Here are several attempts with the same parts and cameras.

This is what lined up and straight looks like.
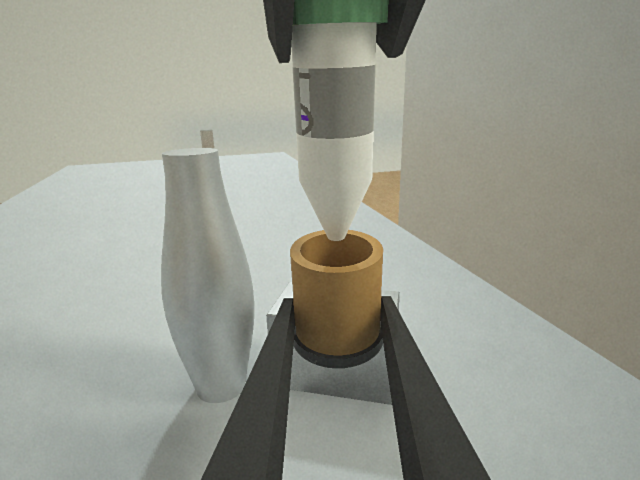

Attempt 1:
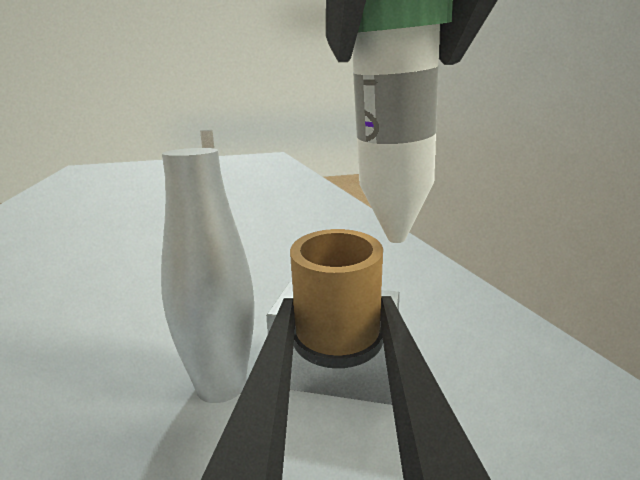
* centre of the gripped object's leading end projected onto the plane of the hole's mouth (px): (396, 247)
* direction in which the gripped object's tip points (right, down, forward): [0.10, 0.88, 0.47]

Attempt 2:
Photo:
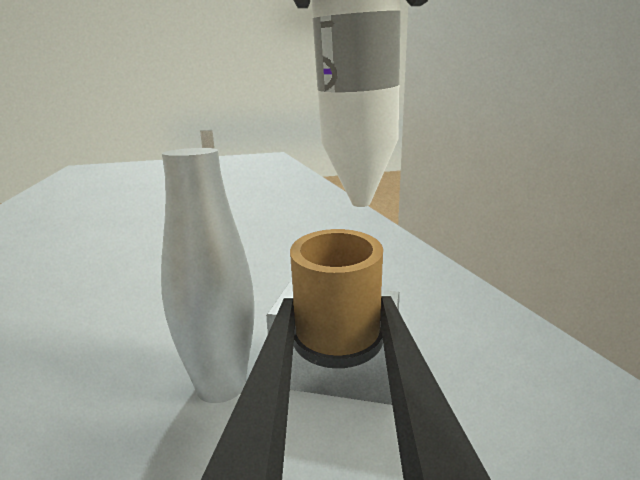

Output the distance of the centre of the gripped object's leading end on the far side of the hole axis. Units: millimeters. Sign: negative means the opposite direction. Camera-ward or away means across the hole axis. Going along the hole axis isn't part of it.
-0.3
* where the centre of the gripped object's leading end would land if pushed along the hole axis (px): (360, 249)
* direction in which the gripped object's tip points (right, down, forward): [0.07, 0.89, 0.45]

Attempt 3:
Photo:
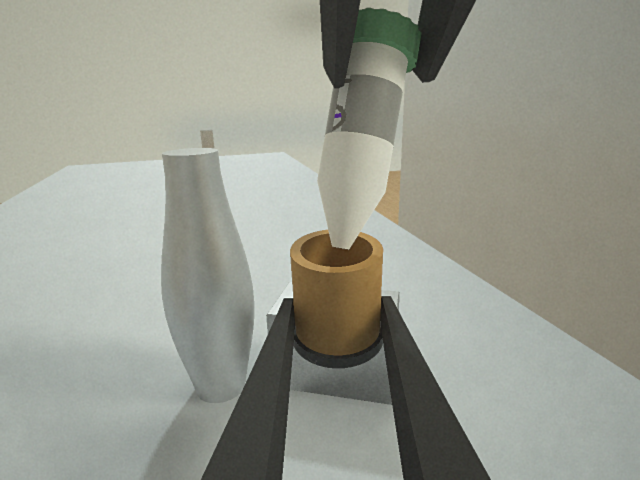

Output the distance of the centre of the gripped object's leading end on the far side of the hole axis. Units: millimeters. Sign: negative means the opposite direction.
-3.0
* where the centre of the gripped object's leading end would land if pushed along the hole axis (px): (340, 253)
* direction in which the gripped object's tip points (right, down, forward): [-0.17, 0.99, 0.01]
